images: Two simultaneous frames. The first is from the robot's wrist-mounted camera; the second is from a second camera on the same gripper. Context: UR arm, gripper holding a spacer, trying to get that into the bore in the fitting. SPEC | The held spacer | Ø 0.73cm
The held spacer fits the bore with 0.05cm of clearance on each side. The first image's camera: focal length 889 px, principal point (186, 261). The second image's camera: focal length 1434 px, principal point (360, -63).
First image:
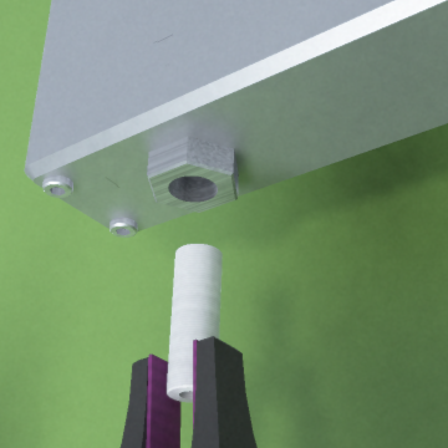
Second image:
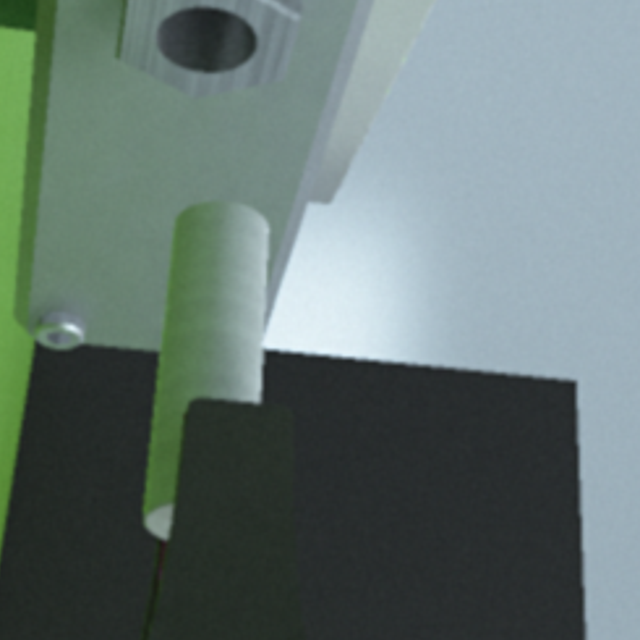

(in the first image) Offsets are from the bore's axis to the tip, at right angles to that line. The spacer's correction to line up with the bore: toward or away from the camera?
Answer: Away

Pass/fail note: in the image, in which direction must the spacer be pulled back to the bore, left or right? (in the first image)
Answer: Left
